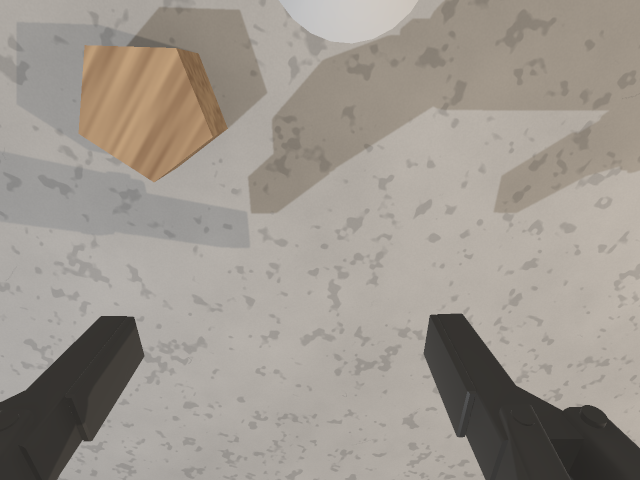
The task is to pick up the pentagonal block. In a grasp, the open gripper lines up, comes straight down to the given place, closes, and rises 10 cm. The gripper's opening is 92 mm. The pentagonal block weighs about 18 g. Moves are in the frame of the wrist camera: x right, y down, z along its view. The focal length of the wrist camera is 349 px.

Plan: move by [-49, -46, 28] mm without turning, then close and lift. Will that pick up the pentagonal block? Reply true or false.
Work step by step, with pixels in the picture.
Open fingertips: [53, 203] and [282, 202]
Their height above the table: 9 mm
Way in: clear.
Between the pads: nothing. They close 4 mm to the side of it.
Answer: false

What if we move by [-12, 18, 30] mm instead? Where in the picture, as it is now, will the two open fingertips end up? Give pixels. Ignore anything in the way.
[148, 359] and [374, 357]

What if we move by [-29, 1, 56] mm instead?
[139, 305] and [330, 304]

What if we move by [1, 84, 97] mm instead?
[225, 431] and [378, 429]

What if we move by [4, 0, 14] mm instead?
[170, 325] and [423, 323]

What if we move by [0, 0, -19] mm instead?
[102, 356] and [447, 353]

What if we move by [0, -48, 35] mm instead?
[183, 198] and [400, 197]
